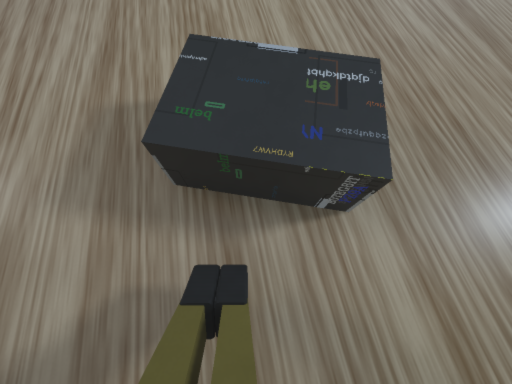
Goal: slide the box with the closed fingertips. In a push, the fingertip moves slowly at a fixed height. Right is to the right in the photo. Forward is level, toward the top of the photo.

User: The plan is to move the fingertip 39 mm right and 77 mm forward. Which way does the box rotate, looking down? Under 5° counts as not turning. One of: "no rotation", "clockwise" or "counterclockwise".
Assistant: counterclockwise

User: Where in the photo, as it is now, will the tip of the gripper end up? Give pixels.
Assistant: [309, 117]

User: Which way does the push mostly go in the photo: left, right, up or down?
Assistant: up

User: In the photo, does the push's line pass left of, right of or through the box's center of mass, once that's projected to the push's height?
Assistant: Right of it

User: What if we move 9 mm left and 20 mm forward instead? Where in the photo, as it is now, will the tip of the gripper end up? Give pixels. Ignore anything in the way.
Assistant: [202, 225]
